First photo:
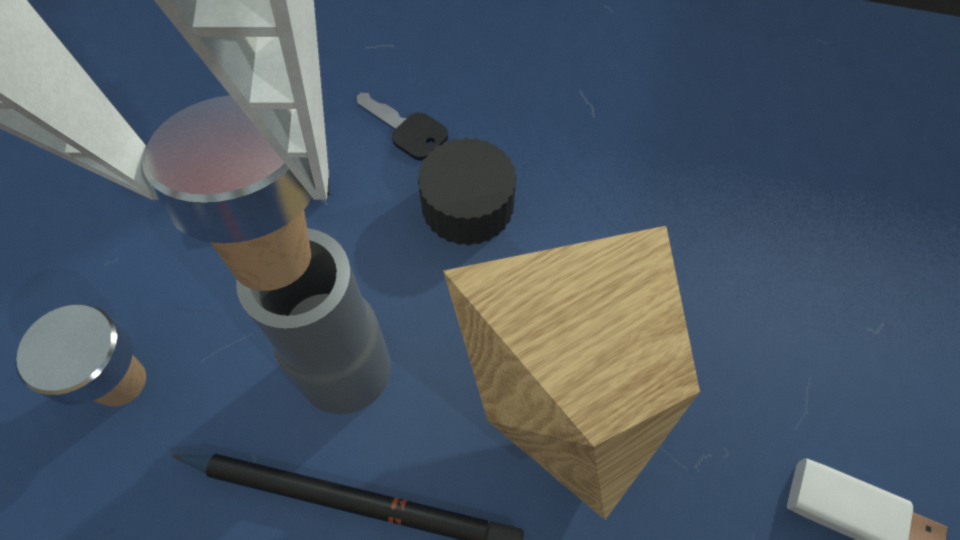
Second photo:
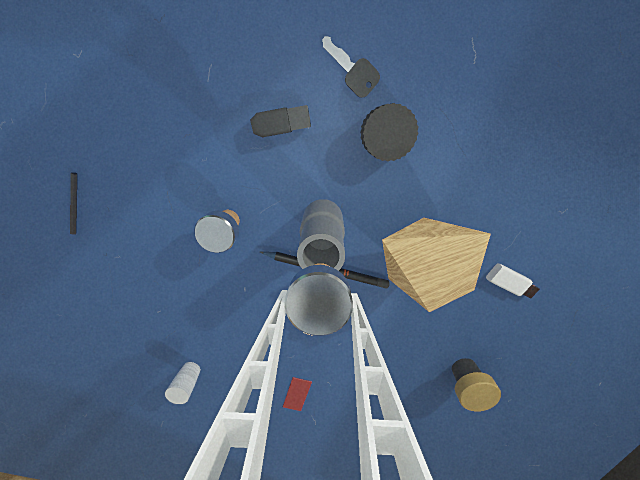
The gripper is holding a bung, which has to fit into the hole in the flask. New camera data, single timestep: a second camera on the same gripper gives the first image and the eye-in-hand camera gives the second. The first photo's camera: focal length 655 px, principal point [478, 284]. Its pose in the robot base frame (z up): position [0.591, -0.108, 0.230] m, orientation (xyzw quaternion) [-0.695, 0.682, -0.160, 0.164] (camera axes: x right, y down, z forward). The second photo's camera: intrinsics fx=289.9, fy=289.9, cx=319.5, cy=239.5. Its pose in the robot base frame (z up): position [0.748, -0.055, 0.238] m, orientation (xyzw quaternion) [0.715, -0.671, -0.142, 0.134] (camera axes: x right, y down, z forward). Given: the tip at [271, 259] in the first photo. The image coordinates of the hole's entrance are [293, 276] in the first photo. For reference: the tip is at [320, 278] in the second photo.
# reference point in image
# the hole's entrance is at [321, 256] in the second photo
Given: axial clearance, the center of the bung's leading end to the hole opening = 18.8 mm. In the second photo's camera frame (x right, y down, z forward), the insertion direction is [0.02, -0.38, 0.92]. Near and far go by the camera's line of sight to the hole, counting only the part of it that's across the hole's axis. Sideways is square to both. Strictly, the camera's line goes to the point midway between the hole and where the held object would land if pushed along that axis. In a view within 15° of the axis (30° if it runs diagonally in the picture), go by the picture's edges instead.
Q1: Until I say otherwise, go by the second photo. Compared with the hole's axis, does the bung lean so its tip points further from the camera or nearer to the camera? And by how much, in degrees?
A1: further, 11 deg

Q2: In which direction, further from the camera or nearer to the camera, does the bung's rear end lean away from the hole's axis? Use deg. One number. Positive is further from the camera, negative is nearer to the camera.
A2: -11

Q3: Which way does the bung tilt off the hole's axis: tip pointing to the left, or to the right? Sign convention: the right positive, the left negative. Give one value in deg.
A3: 1

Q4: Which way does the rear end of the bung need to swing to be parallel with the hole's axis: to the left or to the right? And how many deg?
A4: right, 1 deg

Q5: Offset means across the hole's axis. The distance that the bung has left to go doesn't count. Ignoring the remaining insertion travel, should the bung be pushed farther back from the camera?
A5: No.

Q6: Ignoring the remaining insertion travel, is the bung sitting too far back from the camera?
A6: Yes.

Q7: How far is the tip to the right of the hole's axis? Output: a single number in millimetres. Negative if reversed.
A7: 0.3

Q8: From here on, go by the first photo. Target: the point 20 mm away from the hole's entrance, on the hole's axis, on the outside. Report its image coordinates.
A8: [272, 237]

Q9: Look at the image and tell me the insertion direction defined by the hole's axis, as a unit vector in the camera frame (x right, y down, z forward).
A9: [0.00, 0.45, 0.90]

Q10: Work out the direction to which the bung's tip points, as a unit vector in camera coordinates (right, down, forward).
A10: [0.01, 0.61, 0.80]

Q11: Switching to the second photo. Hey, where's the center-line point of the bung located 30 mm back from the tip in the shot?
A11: [319, 300]

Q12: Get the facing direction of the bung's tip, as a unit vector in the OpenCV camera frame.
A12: [0.03, -0.20, 0.98]

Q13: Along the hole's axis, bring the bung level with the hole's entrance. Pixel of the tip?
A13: [321, 263]

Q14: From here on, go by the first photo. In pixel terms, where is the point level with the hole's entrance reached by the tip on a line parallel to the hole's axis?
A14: [292, 294]

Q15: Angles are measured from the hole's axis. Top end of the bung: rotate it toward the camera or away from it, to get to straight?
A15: Toward

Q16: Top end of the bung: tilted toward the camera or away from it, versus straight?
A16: Away
